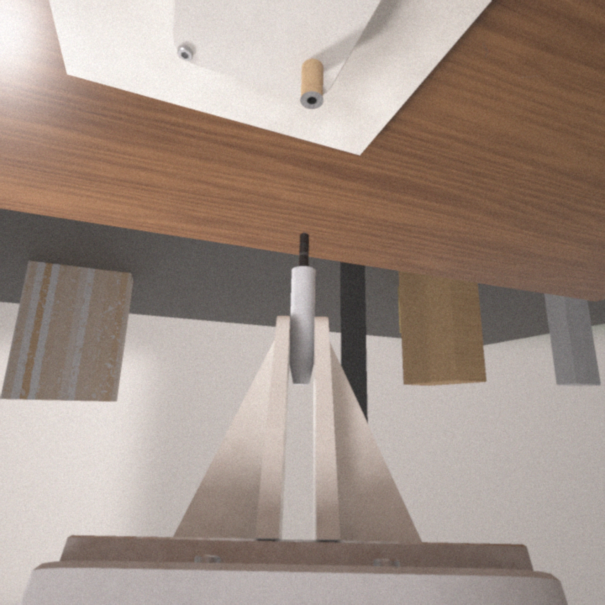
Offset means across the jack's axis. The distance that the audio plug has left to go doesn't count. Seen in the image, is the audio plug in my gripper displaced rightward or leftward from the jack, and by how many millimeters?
Leftward, 1.7 mm
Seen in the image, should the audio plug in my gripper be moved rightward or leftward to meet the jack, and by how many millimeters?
Rightward, 1.7 mm
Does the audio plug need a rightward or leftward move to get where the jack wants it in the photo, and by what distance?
Rightward, 1.7 mm
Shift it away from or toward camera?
Toward
